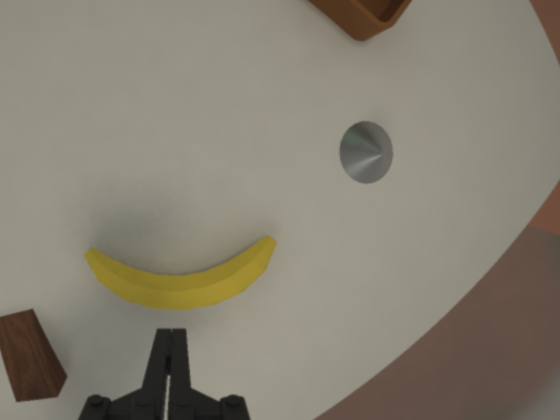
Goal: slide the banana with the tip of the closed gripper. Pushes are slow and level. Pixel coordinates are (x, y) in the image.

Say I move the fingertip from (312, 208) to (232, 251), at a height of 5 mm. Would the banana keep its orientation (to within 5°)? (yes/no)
yes
